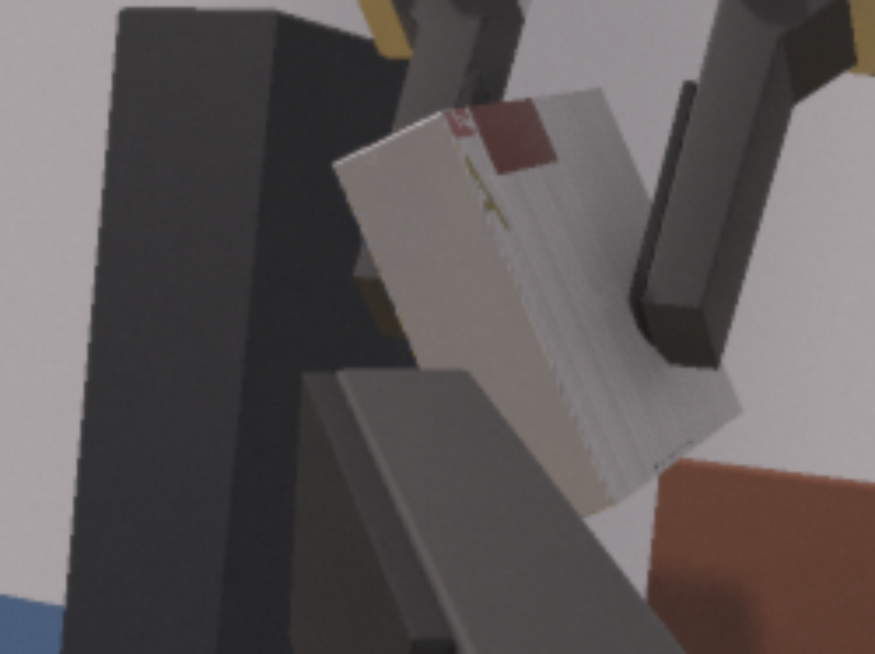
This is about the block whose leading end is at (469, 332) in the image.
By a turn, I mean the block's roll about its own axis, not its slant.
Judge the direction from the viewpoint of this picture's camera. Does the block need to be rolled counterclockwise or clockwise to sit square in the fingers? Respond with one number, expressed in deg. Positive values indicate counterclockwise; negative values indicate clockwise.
-28

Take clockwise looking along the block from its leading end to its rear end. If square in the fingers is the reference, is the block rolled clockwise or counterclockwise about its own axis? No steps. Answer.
Counterclockwise

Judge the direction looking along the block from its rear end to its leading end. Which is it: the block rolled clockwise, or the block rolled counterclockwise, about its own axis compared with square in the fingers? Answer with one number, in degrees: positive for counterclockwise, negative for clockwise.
-28

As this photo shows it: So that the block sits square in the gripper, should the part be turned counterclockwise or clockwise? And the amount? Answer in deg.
Clockwise, 28°
